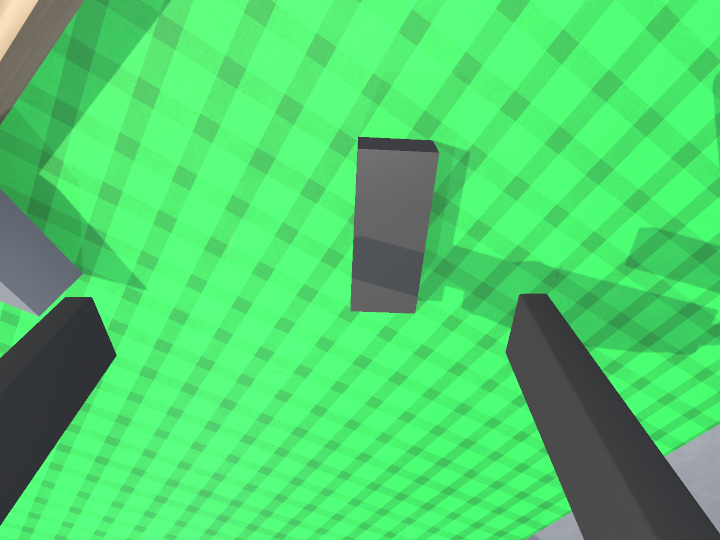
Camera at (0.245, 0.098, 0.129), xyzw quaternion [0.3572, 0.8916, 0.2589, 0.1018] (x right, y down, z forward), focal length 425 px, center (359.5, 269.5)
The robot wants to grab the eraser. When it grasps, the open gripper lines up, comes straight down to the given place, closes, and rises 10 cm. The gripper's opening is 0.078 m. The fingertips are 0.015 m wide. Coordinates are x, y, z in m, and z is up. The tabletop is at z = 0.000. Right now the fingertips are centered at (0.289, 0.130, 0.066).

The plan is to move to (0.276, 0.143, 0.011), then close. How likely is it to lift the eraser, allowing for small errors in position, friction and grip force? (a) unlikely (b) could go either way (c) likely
b

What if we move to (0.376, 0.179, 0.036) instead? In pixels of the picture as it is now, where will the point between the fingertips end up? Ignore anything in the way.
(255, 473)

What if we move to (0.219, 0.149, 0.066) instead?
(718, 149)

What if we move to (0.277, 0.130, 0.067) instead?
(351, 297)

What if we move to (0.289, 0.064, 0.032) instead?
(84, 32)

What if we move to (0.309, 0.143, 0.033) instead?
(306, 318)

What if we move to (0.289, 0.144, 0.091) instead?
(359, 480)

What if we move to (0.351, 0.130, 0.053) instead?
(157, 417)

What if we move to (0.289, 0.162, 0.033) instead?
(400, 316)
